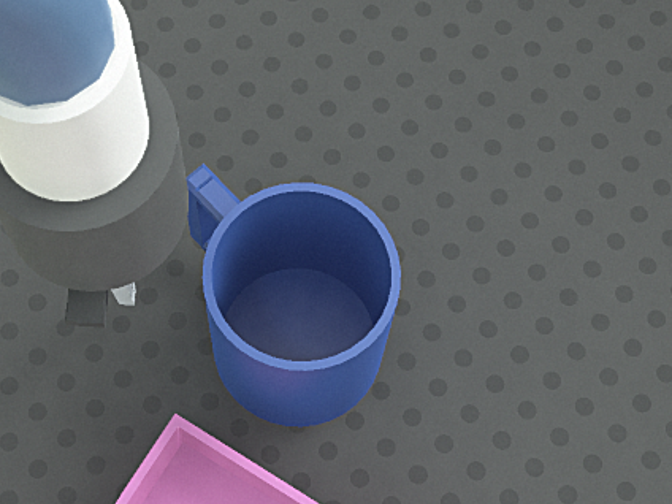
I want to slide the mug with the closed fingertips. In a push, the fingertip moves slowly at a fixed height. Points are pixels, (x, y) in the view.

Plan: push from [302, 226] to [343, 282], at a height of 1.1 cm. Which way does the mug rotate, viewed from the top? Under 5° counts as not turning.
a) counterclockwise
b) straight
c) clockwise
c
